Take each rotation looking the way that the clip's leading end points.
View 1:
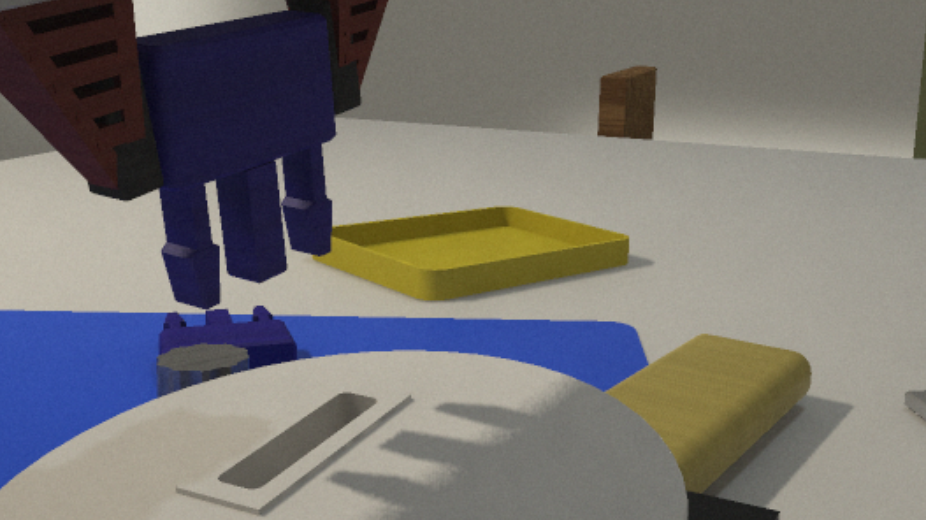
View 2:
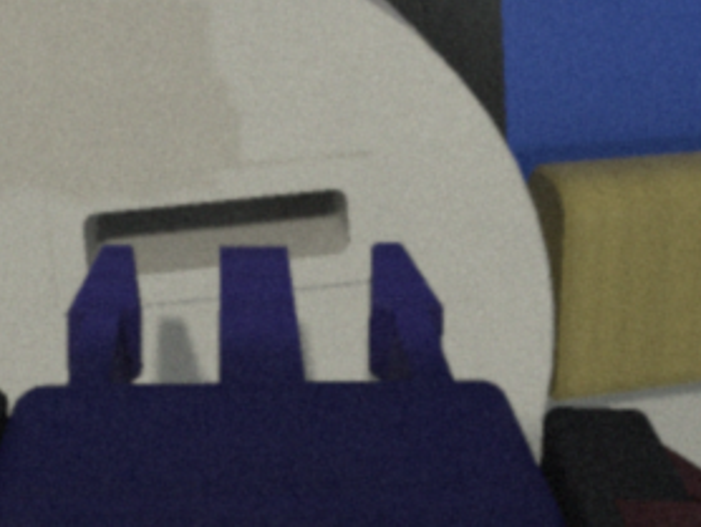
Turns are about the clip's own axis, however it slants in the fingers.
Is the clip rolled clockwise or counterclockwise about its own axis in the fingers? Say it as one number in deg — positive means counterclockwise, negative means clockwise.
0
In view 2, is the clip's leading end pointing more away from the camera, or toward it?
away
